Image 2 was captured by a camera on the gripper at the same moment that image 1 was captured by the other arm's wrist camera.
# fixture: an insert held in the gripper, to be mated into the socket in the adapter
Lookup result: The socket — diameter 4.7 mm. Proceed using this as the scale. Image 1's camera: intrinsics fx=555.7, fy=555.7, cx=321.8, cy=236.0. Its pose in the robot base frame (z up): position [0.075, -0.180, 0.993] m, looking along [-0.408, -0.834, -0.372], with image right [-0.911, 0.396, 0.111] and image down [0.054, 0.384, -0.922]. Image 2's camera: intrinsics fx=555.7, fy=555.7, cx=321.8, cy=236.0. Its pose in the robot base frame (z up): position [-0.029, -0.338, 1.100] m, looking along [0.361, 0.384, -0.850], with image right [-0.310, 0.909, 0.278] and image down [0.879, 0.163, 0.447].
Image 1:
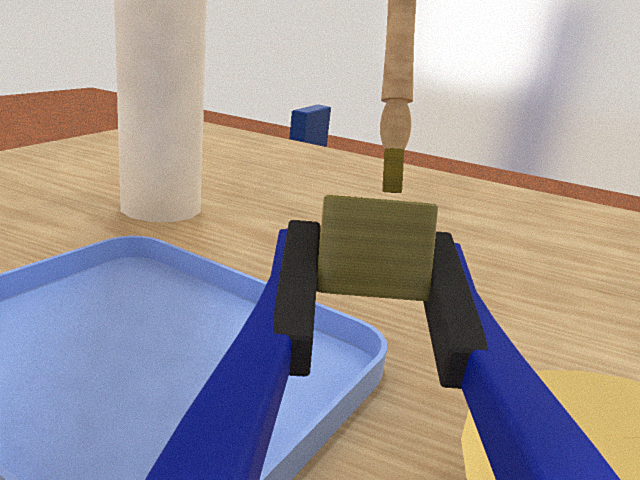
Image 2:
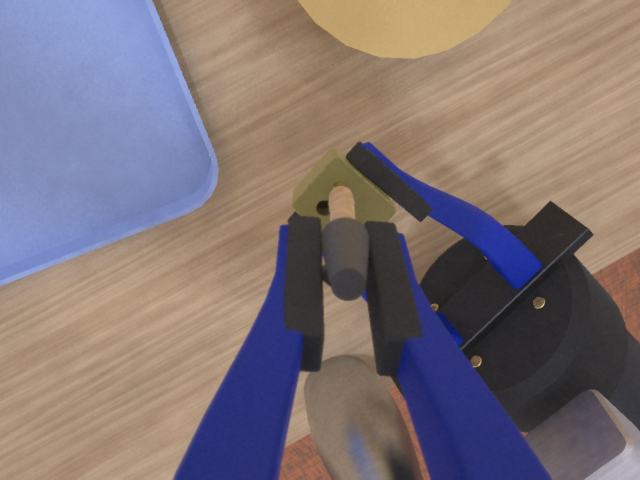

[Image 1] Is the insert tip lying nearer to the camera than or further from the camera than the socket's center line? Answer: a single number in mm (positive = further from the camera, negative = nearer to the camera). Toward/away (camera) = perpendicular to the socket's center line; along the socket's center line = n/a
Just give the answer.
2
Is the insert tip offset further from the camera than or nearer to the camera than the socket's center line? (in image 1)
further
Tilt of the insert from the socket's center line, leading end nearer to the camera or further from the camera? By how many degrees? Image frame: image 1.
2 degrees nearer
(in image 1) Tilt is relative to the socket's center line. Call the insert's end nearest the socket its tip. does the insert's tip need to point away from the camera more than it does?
yes
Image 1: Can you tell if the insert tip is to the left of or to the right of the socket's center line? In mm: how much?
8 mm right
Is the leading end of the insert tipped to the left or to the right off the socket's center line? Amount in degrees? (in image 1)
2 degrees right
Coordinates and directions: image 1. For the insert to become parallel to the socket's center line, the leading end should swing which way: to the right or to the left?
left
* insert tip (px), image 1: (392, 192)
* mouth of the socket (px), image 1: (354, 196)
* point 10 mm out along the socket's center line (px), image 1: (359, 147)
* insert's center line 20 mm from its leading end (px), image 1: (397, 95)
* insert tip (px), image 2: (340, 187)
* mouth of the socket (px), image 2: (324, 208)
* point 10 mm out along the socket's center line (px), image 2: (326, 217)
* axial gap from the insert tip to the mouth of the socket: 2 mm
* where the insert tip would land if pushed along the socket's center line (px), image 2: (339, 186)
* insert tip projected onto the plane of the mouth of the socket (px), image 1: (391, 199)
